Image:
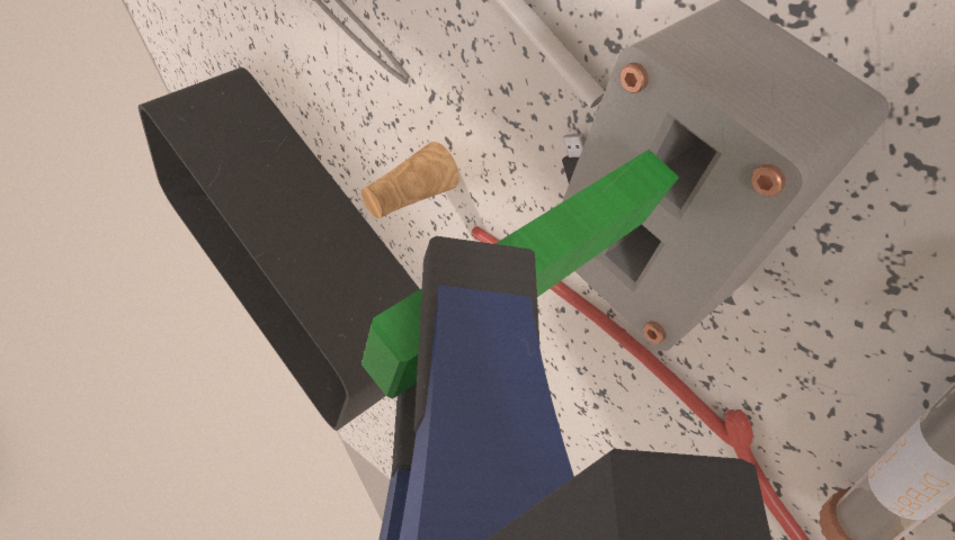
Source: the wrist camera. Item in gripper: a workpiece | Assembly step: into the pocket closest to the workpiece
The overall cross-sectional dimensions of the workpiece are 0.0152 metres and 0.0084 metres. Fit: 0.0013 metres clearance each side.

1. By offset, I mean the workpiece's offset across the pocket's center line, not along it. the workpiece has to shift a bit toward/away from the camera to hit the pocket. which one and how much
toward, 3.2 mm

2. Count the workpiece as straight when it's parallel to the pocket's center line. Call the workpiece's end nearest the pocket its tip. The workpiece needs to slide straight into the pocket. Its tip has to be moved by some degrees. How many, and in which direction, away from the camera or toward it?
3 degrees, toward the camera.

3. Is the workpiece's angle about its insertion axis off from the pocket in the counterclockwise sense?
No.
